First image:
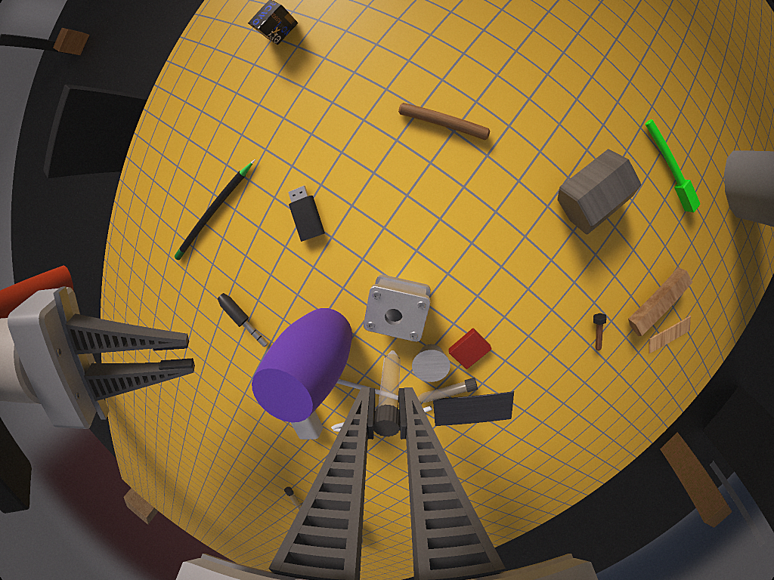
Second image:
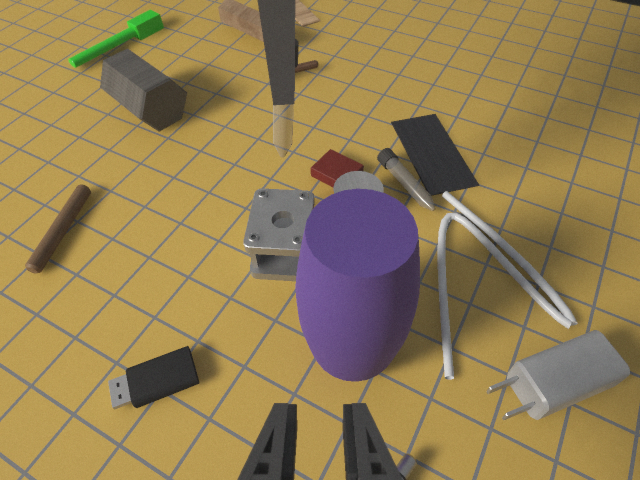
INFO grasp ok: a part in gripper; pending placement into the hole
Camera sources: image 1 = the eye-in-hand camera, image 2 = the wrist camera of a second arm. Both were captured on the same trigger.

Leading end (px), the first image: (392,351)
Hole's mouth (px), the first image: (393,317)
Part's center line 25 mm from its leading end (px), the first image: (390,381)
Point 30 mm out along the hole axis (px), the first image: (387,336)
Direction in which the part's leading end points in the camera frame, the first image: [0.06, -0.40, 0.91]
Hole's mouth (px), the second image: (282,219)
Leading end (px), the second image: (282,156)
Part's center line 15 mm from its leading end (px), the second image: (282,129)
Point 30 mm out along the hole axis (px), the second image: (277,180)
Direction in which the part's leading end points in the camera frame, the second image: [-0.07, 0.67, 0.74]
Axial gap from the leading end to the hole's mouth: 41.2 mm
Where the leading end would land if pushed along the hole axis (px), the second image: (288,212)
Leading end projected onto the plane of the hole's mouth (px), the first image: (400,322)
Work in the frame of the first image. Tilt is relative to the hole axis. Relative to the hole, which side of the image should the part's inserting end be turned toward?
Right
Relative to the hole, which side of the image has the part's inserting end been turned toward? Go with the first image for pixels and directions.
Left
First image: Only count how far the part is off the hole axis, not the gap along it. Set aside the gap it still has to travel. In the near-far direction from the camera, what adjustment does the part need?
Move it nearer the camera.
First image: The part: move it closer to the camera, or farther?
Closer
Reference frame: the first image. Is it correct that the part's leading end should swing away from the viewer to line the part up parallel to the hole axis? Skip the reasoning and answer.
Yes
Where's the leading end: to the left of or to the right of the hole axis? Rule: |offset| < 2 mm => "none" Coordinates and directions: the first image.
Right
